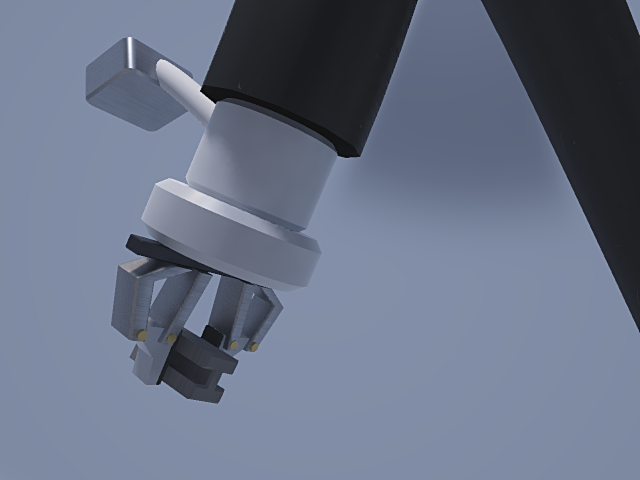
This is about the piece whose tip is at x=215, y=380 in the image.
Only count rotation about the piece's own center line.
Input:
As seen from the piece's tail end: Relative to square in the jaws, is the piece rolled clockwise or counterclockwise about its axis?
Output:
Counterclockwise
